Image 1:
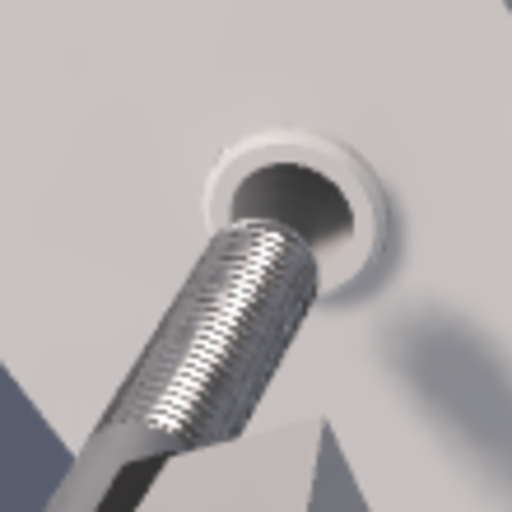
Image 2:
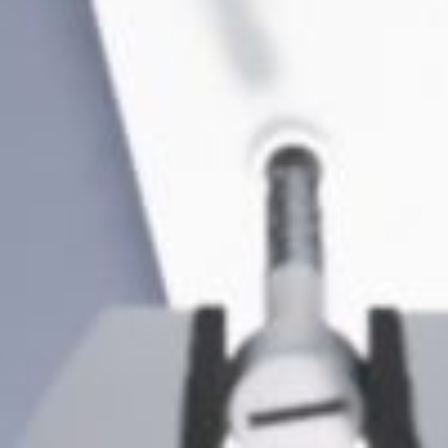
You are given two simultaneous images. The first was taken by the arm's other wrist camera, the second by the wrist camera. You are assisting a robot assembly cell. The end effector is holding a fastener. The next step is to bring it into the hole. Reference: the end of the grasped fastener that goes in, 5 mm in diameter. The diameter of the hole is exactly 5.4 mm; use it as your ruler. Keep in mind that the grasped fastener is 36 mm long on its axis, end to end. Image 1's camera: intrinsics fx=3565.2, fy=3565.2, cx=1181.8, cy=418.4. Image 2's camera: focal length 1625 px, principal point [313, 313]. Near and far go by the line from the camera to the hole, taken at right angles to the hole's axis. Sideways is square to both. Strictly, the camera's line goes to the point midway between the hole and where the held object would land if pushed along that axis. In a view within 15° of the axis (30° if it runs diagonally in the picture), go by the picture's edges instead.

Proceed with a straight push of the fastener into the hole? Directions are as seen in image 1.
Yes. It's lined up and straight, so push it straight in.
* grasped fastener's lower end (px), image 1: [264, 268]
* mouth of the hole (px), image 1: [292, 219]
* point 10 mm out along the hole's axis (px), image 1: [233, 319]
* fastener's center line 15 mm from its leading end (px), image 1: [168, 432]
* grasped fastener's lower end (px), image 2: [294, 193]
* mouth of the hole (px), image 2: [293, 171]
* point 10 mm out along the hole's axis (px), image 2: [294, 218]
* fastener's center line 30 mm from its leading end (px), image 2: [296, 366]
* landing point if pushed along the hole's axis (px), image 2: [293, 171]
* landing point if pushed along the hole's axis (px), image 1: [292, 220]
